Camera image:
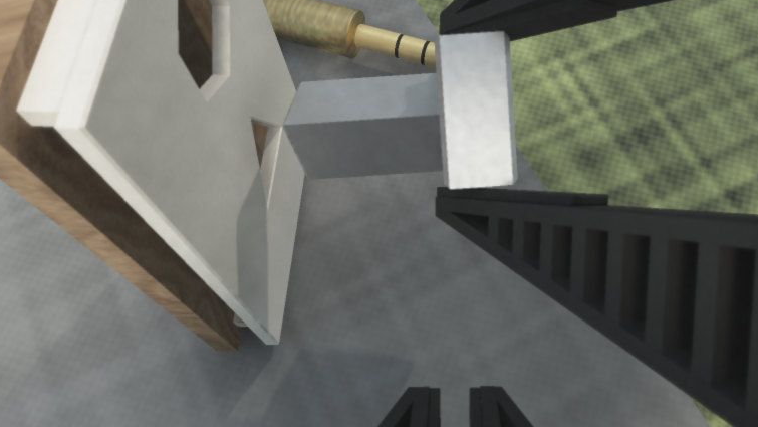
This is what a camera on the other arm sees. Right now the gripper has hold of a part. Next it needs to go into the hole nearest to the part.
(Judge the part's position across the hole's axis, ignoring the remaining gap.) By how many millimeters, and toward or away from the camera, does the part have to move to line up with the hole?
7.3 mm away from the camera.
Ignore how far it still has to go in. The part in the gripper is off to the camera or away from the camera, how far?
To the camera, 7.3 mm.
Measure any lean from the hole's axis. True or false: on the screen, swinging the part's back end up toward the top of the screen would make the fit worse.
True
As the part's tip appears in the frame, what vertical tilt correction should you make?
Tip tilted up
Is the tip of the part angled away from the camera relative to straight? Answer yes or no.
no
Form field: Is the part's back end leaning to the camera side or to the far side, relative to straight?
The back end leans 2° to the far side.
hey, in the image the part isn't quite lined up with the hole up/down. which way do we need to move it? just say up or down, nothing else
down
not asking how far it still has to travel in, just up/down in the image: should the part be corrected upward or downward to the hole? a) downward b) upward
a
